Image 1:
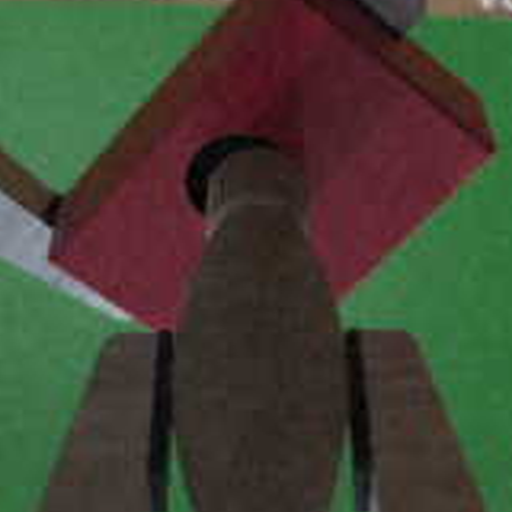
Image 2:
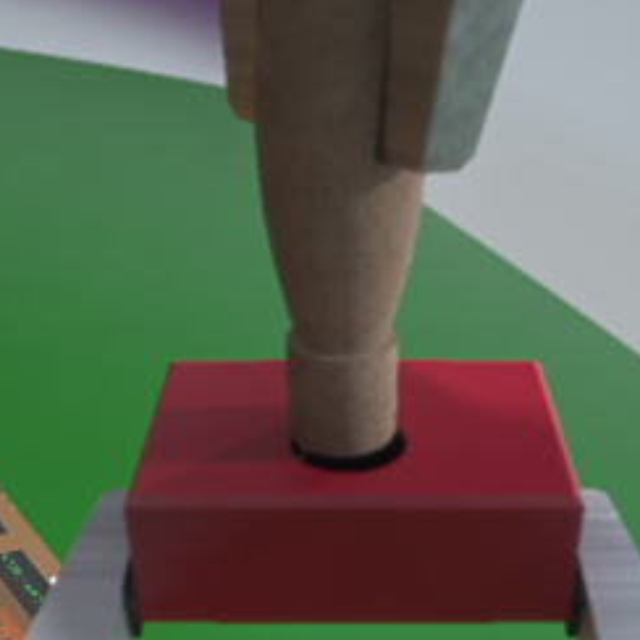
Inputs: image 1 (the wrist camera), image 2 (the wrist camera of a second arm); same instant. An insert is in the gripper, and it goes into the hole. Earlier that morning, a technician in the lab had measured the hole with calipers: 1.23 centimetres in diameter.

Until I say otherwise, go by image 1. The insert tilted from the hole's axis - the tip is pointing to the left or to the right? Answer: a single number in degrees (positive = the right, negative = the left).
0
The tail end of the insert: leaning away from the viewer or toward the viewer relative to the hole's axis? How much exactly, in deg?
away, 1 degree
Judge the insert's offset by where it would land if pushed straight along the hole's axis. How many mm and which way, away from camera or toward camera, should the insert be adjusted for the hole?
0.8 mm toward the camera.
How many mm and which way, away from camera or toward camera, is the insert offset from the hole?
0.8 mm away from the camera.
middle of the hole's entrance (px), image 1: (239, 182)
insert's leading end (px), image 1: (257, 189)
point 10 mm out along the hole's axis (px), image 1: (238, 225)
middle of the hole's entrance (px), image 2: (348, 441)
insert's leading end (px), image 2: (341, 430)
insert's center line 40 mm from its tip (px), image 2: (342, 60)
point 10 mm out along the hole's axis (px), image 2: (347, 358)
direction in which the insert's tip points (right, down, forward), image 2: [-0.01, 0.84, 0.55]
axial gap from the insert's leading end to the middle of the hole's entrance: 0.2 mm
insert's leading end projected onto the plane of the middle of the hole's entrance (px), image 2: (341, 431)
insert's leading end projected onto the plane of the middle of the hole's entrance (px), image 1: (257, 188)
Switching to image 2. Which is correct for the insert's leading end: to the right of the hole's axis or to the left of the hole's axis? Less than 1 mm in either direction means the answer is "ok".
ok
